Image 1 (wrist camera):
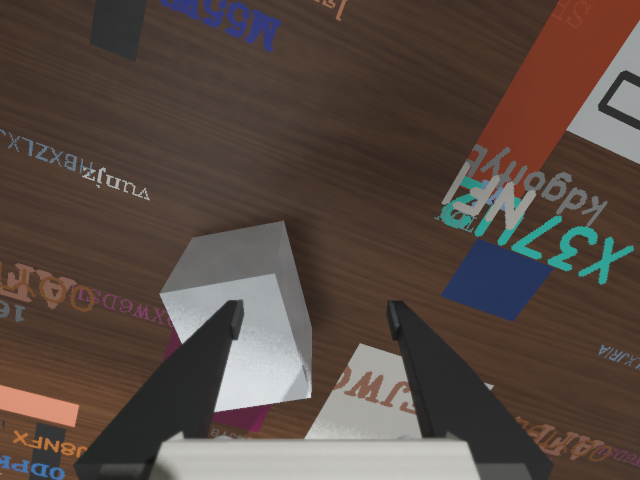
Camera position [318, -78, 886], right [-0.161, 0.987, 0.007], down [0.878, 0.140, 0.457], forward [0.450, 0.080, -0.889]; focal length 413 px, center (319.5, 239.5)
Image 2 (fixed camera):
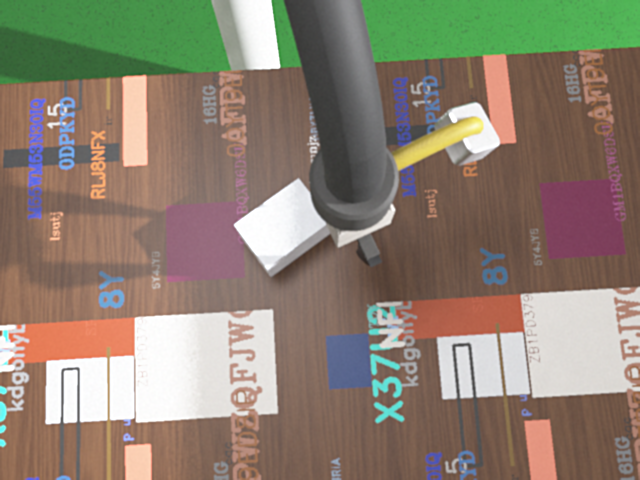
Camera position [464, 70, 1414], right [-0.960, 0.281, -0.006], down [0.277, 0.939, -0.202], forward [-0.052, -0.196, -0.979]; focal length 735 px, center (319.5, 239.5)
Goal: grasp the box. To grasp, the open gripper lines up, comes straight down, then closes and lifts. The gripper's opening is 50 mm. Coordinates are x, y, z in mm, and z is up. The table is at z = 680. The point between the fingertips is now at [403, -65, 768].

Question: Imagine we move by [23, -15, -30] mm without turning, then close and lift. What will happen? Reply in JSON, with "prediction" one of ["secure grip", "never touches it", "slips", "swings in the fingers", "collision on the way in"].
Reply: {"prediction": "never touches it"}
